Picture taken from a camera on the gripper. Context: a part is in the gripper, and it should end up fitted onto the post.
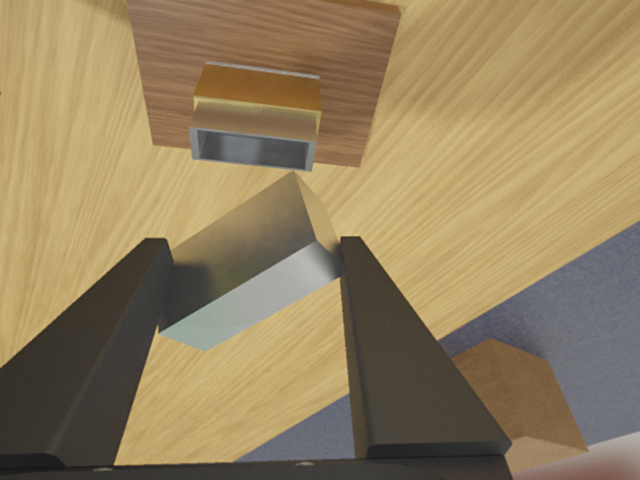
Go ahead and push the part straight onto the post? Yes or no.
No. Tilt the part's rear end 12.9° left, pivoting on its leading end. Turn it 39.3° clockwise, as seen from its rear end. Move the part 0.7 mm closer to the camera. Then push it straight on.

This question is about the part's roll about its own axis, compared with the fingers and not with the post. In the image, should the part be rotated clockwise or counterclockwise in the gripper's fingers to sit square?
clockwise

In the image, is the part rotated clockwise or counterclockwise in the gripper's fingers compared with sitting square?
counterclockwise
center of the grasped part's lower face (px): [242, 230]
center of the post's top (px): [253, 150]
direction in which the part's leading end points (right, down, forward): [-0.25, -0.73, 0.63]
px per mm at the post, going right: 2.3
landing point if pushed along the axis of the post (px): [253, 151]
